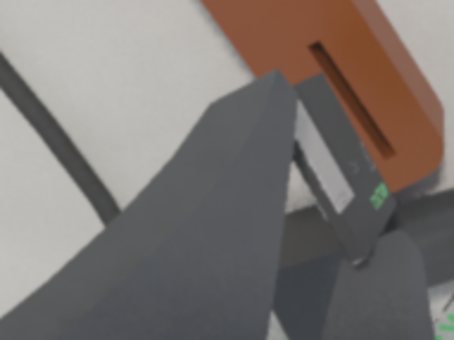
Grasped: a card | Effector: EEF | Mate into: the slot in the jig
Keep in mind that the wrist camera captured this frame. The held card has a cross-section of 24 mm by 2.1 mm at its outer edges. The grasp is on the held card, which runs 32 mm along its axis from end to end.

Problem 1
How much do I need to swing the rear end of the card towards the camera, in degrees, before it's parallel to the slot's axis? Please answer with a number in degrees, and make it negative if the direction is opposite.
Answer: -18

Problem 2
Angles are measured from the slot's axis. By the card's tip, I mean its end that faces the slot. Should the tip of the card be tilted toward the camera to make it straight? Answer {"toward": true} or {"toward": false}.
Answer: {"toward": true}

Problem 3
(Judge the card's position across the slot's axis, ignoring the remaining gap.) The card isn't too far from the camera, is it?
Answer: Yes, it is.

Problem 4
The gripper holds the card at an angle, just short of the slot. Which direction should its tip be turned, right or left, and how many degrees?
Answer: Left, 8 degrees

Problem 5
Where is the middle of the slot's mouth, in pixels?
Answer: (353, 102)

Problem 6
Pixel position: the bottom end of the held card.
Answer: (354, 140)

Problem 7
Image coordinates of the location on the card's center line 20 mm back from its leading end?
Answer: (330, 163)

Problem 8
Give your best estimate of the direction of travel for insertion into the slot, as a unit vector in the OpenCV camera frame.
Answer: [-0.02, -0.46, 0.89]

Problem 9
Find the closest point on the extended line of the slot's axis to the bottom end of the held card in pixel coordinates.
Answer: (348, 130)

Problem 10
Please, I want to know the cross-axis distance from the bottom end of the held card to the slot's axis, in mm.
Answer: 2.1
